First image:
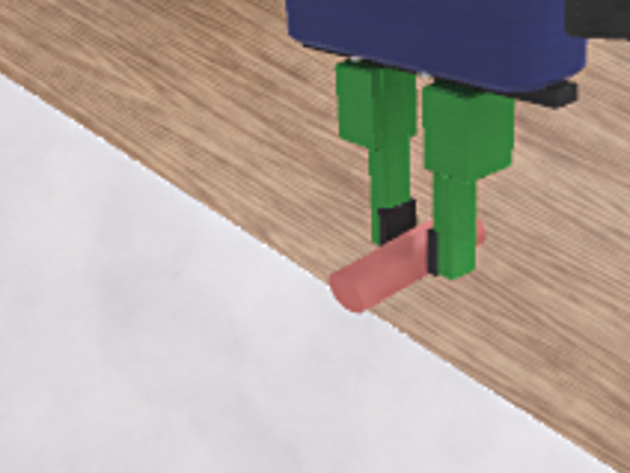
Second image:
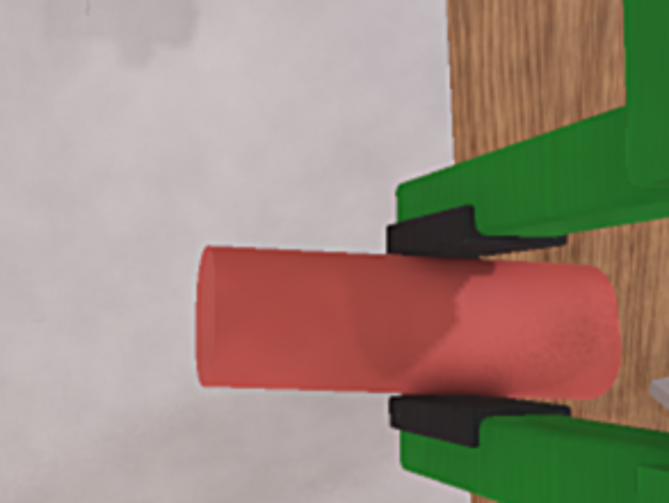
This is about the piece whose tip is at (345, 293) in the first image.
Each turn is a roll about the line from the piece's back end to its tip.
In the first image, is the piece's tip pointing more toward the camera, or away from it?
toward
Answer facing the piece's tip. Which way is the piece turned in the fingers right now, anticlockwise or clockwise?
anticlockwise
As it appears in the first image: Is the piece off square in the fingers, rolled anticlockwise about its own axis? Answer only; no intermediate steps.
yes
